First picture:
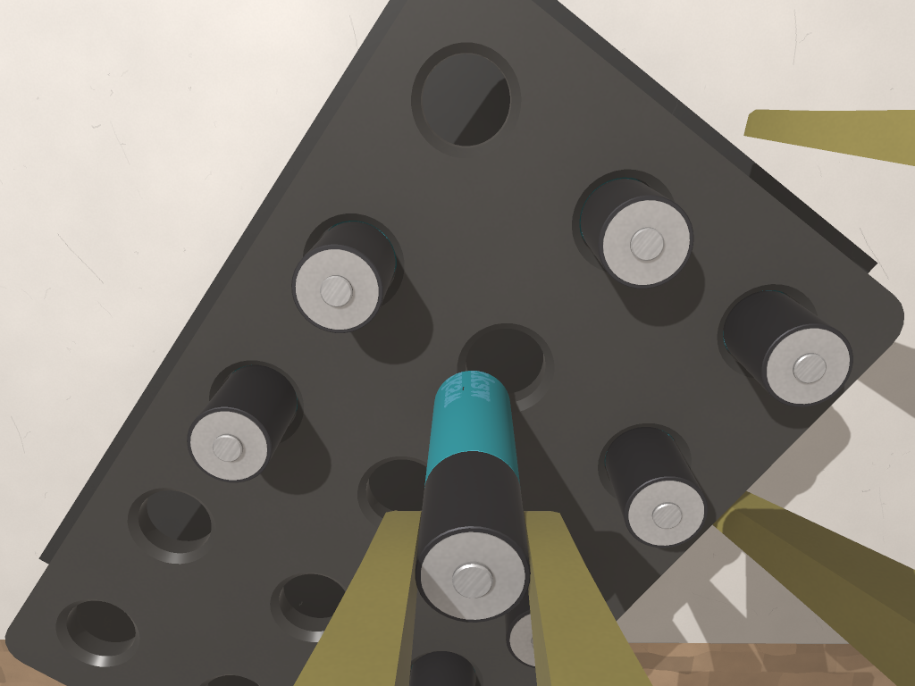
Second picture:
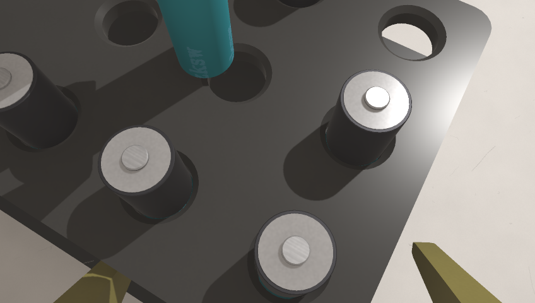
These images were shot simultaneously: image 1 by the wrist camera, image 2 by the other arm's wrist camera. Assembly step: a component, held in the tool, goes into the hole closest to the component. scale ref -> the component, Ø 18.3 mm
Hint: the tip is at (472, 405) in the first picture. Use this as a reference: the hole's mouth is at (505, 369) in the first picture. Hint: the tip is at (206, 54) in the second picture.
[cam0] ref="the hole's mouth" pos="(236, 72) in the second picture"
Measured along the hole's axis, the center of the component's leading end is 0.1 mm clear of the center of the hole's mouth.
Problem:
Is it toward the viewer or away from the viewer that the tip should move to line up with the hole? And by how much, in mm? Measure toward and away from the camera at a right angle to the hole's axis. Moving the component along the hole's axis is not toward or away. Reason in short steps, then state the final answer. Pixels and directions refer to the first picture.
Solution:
The first picture: tip at (472, 405), hole at (505, 369)
The second picture: tip at (206, 54), hole at (236, 72)
Let g be the gap along the axis, d the offset away from the first picture's camera, and s the offset to the right in the first picture
s ≈ -8.4 mm
In the first picture it looks 7.6 mm out along the axis: 0.37 g + 0.93 d + 0.06 s = 7.6
In the second picture it looks 6.9 mm out along the axis: 0.54 g - 0.03 d - 0.84 s = 6.9
Solving: g = 0.2 mm, d = 8.6 mm
Answer: 8.6 mm toward

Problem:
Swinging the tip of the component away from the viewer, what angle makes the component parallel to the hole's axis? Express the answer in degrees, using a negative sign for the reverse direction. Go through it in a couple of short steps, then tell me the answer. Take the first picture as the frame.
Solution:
Tip at (472, 405)
50 mm back along its center line: (472, 523)
If it were straight, that would be at (472, 523)
The difference has a component of 0.0 px away from the viewer
At about 4.86 px/mm, that's 0.0 / 4.86 = 0.0 mm
Its rear end leans asin(0.0 / 50) = 0° that way
Answer: 0
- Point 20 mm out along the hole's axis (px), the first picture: (509, 404)
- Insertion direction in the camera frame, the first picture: [0.02, -0.34, 0.94]
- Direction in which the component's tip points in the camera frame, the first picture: [0.02, -0.34, 0.94]
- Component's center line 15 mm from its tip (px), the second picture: (199, 24)
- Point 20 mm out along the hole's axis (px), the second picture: (231, 33)
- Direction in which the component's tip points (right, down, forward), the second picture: [0.00, 0.36, 0.93]
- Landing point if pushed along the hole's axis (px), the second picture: (206, 54)
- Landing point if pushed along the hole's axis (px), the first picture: (472, 405)
